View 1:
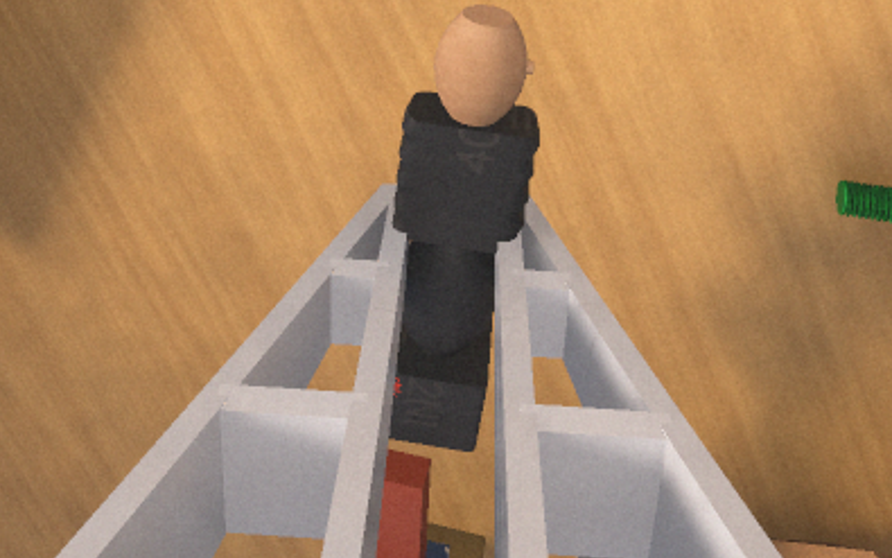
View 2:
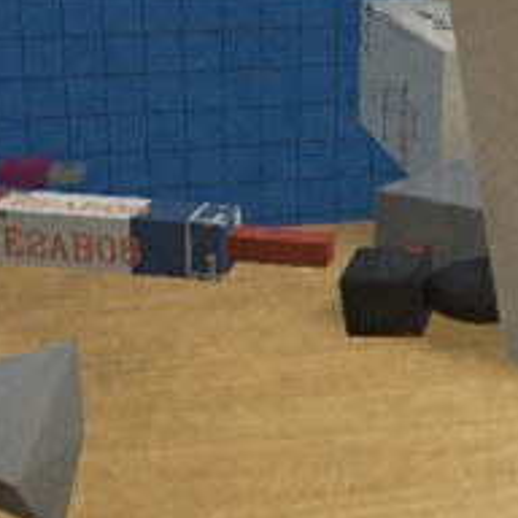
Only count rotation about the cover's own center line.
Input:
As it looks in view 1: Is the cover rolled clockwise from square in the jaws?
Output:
yes
